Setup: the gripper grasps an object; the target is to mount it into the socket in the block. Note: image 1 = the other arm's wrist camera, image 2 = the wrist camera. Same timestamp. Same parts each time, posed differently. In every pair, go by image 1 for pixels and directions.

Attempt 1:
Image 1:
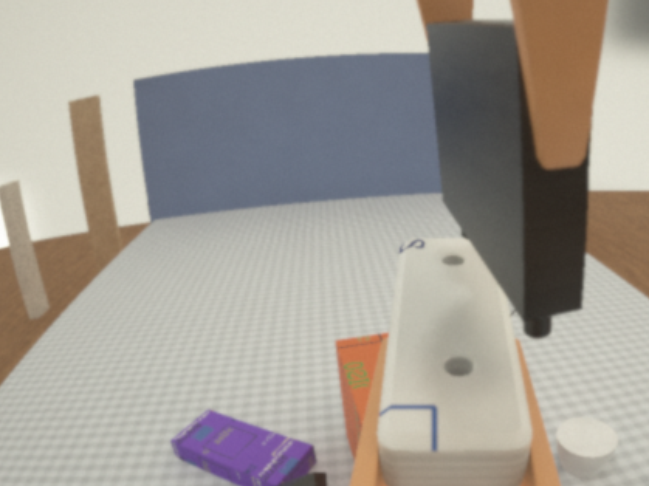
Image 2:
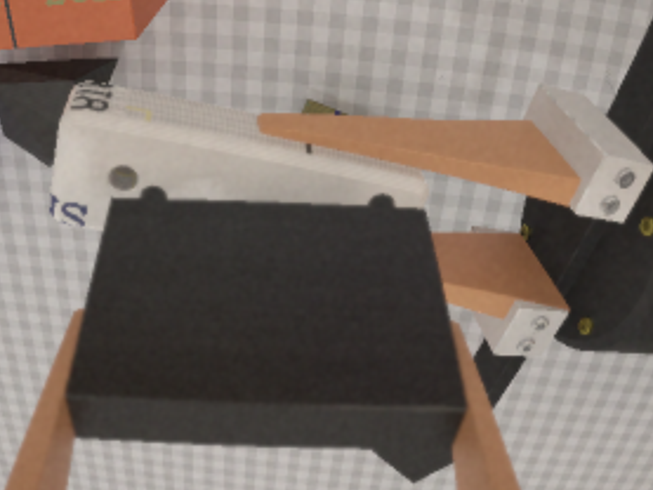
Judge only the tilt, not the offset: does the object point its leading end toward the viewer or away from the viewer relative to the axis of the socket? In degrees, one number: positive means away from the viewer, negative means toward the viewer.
-1

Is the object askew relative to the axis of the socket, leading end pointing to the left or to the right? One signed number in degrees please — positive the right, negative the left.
5

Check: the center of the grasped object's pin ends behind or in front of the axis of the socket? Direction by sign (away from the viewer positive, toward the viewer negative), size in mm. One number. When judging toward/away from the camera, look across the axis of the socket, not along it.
-5.1

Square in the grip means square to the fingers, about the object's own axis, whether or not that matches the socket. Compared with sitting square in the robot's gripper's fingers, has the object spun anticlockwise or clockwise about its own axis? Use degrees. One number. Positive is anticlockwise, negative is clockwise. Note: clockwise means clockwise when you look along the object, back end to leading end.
0
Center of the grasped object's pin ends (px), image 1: [499, 276]

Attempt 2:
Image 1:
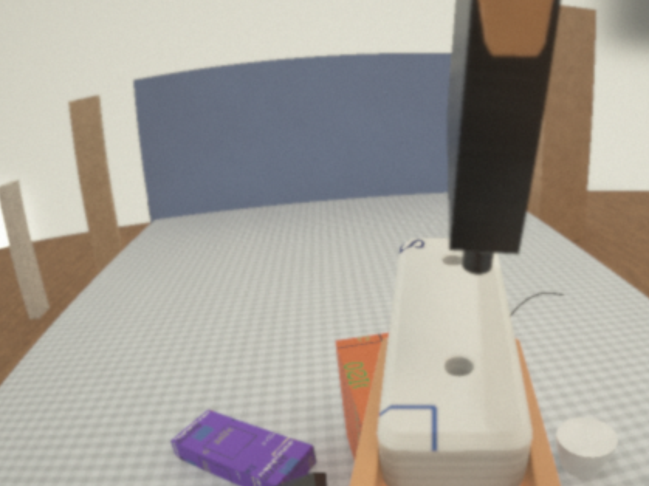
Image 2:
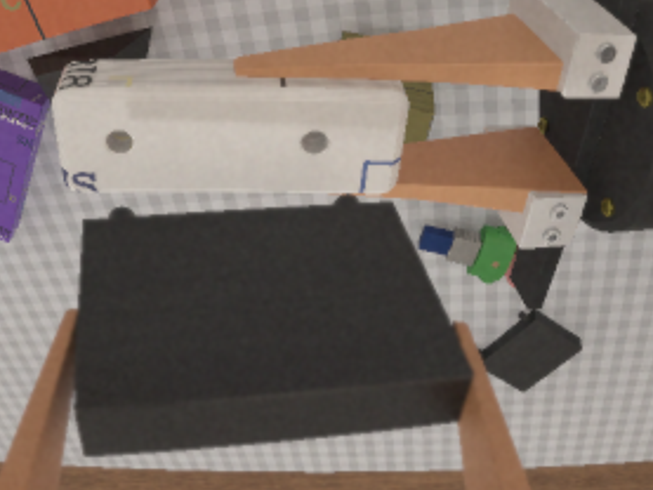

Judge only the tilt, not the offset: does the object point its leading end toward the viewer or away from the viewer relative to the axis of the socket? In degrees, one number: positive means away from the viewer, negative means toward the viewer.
7

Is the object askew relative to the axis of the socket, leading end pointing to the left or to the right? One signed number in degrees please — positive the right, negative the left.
-4

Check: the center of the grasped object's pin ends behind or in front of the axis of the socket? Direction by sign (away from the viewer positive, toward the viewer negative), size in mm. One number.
-4.0

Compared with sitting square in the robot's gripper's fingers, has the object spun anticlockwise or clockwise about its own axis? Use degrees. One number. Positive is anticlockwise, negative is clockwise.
0
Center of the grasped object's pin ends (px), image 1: [470, 203]

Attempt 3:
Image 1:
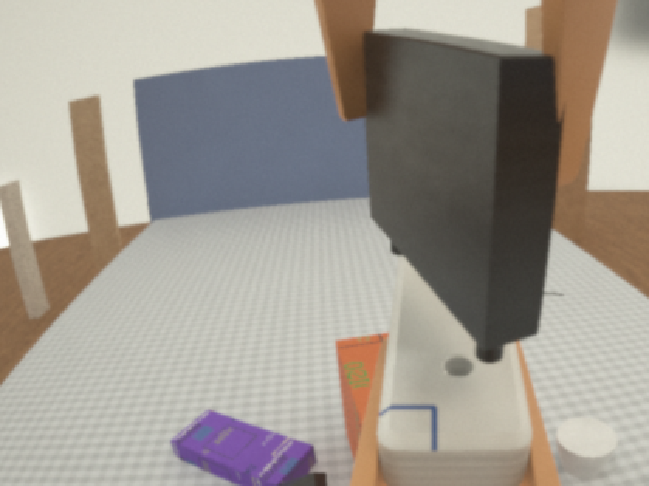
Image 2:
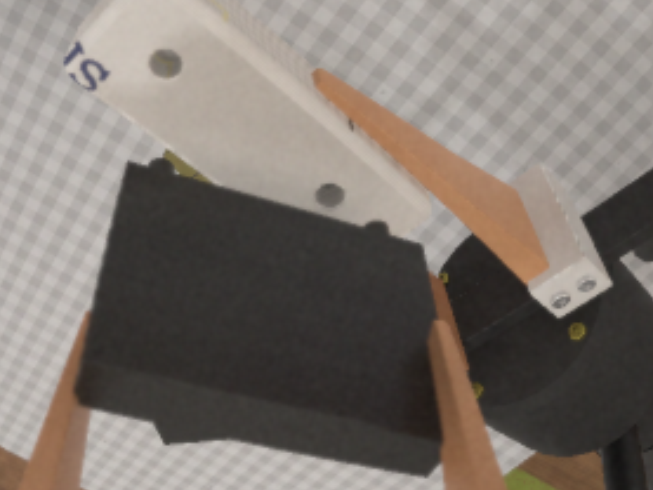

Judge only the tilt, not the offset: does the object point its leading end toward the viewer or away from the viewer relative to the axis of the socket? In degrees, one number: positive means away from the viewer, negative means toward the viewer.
0

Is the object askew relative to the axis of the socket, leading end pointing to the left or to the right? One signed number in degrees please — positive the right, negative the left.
0

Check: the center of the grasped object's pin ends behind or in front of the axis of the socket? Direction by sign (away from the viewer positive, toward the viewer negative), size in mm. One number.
-9.5

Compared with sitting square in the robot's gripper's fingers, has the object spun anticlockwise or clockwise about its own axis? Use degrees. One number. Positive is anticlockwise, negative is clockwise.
-17
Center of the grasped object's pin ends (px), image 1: [438, 296]

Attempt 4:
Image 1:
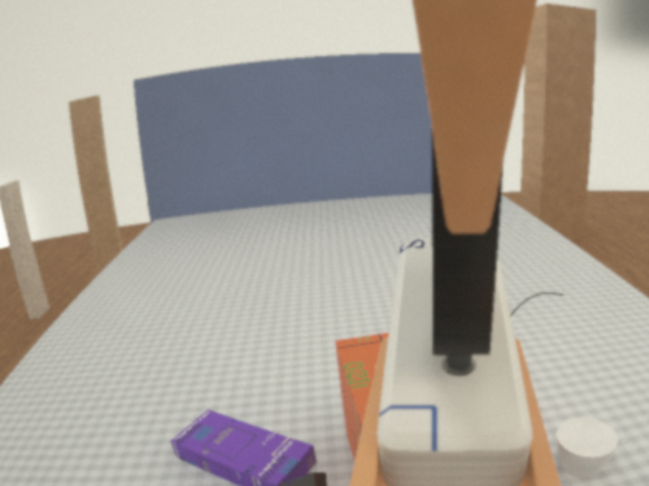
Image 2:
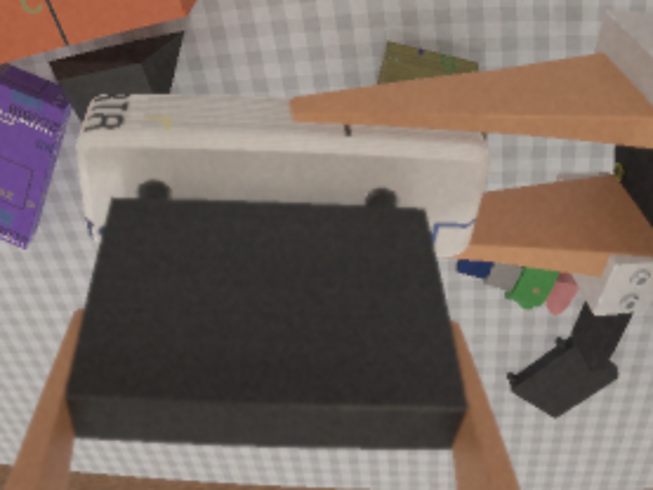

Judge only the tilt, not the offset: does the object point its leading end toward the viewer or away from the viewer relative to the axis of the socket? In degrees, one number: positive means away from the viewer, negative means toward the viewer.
0

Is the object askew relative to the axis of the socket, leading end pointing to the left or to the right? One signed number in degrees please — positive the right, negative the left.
0

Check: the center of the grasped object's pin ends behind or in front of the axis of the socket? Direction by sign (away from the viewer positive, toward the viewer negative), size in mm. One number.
0.0

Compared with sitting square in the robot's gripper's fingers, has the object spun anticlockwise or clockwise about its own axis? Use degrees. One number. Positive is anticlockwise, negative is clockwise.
0
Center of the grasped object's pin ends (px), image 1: [455, 303]
